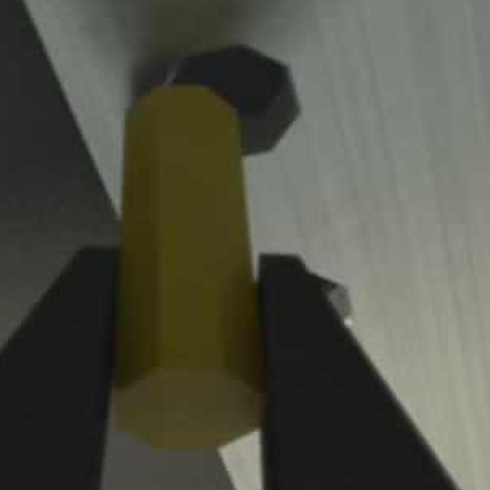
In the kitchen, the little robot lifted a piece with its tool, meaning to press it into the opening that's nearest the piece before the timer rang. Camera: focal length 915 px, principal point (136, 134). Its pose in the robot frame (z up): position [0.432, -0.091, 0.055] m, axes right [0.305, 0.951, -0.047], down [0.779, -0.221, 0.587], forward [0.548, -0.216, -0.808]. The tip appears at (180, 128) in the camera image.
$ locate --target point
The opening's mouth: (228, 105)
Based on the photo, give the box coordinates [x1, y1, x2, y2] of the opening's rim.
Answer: [163, 49, 293, 156]
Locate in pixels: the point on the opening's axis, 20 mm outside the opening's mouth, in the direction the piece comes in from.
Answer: (236, 232)
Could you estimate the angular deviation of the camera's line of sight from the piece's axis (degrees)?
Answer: 42
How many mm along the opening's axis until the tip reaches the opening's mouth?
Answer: 3 mm
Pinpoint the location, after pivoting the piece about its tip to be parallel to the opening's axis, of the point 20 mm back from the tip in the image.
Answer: (178, 262)
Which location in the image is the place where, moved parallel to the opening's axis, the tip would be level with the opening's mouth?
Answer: (180, 113)
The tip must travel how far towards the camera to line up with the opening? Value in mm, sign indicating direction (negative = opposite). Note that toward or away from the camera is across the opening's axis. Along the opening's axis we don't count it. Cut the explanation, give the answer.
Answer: +1
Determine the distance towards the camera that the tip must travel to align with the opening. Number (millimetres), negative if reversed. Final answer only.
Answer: +1
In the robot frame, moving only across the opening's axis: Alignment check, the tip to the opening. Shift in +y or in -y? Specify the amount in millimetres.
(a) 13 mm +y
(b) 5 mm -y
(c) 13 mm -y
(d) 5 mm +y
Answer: d
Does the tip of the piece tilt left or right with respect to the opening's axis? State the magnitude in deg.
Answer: 1 degree left
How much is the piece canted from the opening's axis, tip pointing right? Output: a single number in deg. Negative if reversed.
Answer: -1
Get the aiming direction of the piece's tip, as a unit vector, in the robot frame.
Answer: [-0.11, 0.00, -0.99]
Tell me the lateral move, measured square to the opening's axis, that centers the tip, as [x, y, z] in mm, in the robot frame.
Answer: [0.3, 5.1, 0.0]
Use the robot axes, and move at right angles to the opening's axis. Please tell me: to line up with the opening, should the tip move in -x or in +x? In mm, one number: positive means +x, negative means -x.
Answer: 0
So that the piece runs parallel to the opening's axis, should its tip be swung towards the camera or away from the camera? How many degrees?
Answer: 6 degrees away
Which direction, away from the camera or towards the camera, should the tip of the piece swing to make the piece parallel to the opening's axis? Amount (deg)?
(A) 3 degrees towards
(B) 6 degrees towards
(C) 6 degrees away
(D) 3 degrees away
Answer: C
